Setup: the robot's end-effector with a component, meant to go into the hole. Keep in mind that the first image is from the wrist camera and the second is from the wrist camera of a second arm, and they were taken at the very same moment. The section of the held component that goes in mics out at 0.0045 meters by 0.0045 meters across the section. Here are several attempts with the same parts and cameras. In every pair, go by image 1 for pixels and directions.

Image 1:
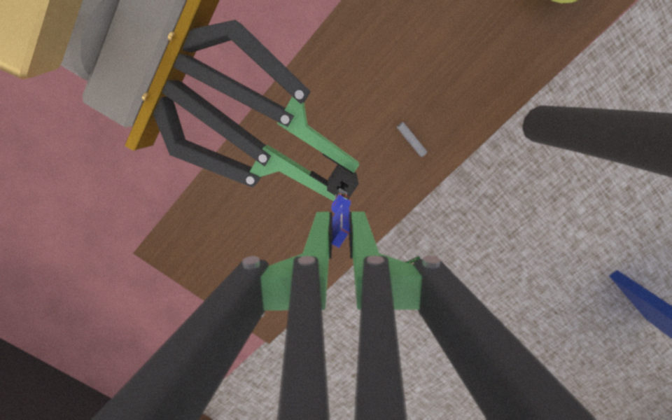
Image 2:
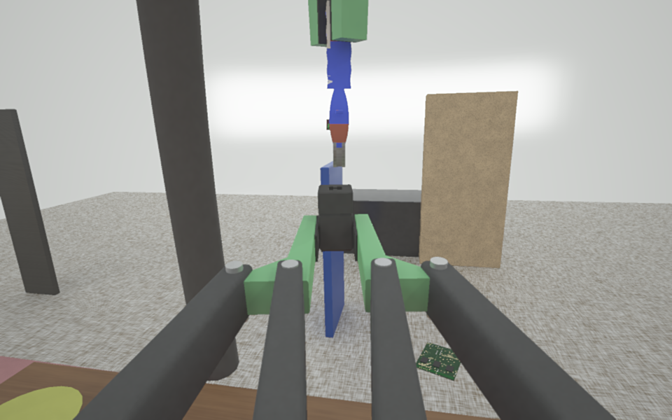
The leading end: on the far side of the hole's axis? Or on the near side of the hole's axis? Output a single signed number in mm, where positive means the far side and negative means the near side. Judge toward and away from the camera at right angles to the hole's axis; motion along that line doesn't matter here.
+1.3
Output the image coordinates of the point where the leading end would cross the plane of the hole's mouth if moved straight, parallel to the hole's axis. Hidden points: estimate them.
(341, 189)

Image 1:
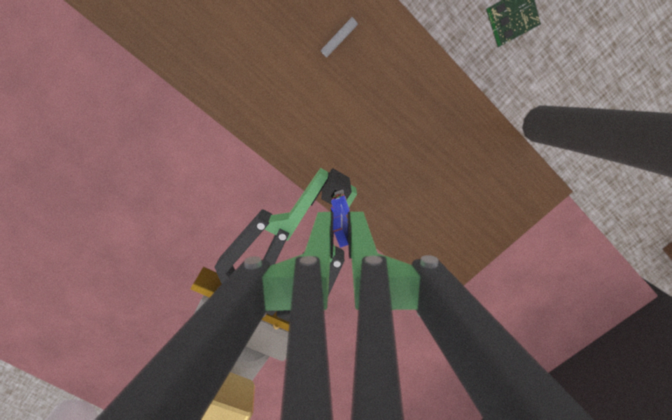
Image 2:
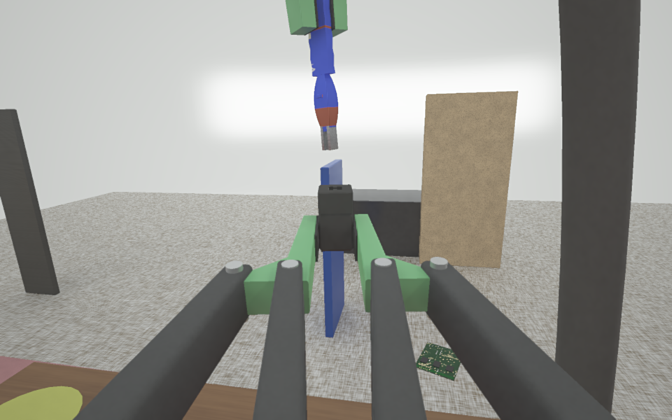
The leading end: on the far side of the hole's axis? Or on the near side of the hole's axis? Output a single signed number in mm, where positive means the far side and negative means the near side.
-6.1
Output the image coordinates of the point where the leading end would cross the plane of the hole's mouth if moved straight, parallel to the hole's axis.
(339, 185)

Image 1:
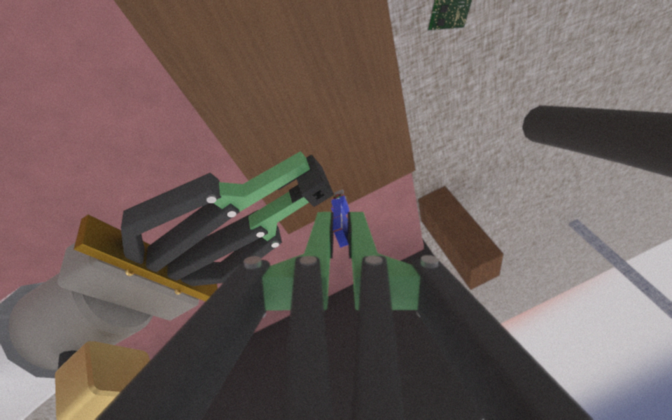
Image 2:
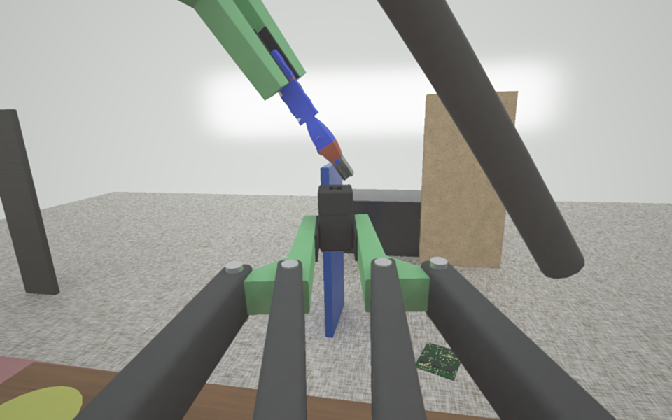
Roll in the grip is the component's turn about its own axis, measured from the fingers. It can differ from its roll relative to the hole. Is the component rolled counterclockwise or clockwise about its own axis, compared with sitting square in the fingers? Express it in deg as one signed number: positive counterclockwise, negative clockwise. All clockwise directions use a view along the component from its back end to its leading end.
+20
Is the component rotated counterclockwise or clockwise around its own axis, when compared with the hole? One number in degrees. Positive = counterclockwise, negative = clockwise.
-11
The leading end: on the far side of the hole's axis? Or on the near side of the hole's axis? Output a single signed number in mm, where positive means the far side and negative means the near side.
+3.6
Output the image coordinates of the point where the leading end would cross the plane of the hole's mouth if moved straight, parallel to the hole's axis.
(338, 191)

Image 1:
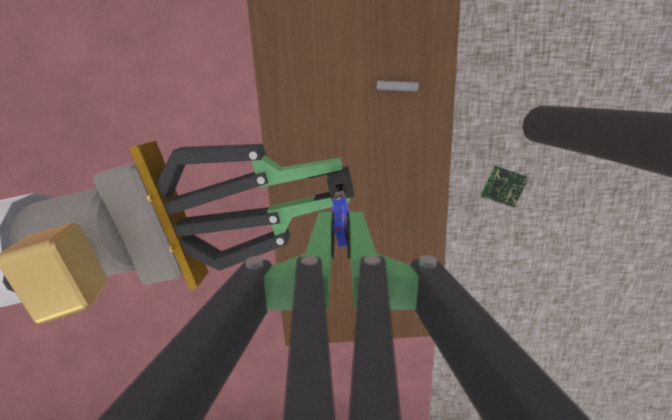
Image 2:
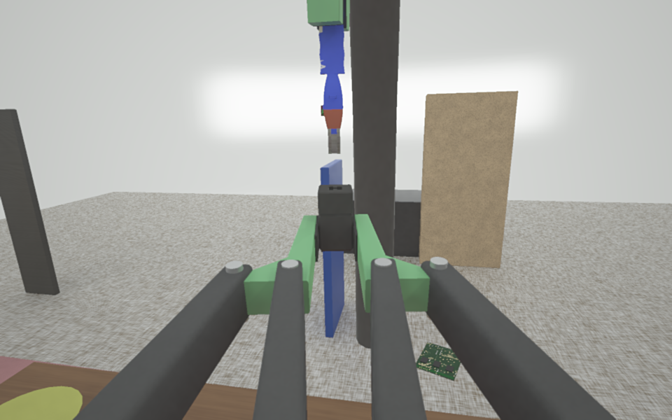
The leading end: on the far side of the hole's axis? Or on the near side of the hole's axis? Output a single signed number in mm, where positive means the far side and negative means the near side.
0.0
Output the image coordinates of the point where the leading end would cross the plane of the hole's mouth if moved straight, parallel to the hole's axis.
(340, 188)

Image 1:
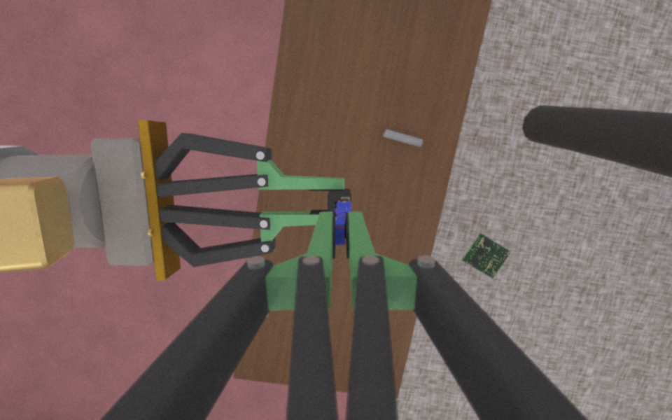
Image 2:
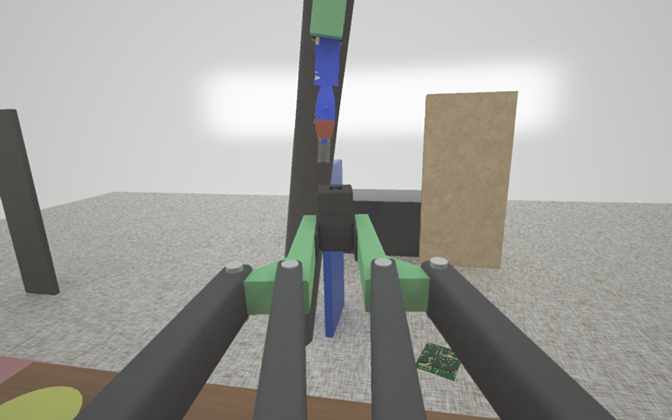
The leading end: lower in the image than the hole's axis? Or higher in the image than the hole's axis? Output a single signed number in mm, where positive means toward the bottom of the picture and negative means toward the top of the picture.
-4.3
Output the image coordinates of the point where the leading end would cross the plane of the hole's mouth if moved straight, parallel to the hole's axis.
(345, 198)
